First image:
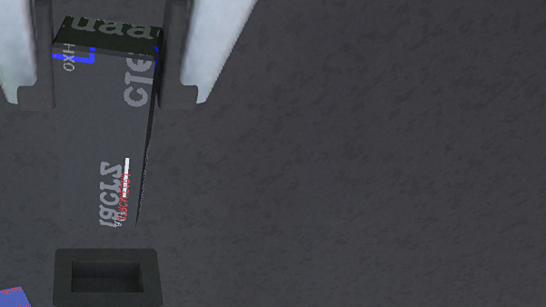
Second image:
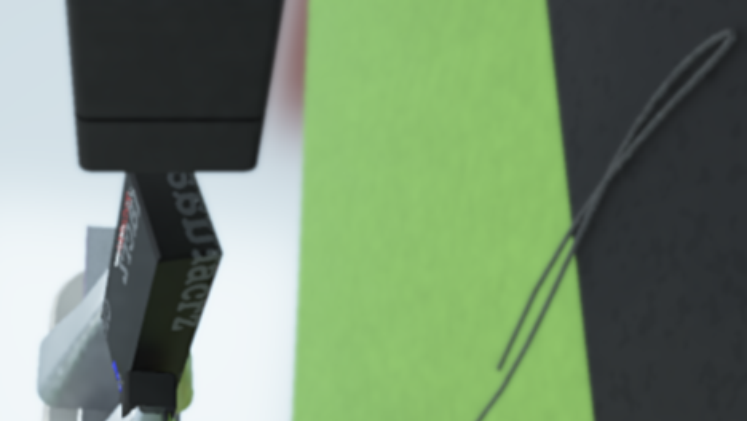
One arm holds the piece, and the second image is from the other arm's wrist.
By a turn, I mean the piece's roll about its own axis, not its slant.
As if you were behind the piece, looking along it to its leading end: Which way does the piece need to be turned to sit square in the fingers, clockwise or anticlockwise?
Anticlockwise
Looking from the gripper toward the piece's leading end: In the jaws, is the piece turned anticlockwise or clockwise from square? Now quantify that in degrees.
Clockwise, 14 degrees
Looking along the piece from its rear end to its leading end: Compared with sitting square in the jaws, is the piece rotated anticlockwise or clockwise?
Clockwise
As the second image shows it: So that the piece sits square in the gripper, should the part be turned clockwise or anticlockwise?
Clockwise
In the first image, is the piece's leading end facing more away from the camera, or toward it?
Away
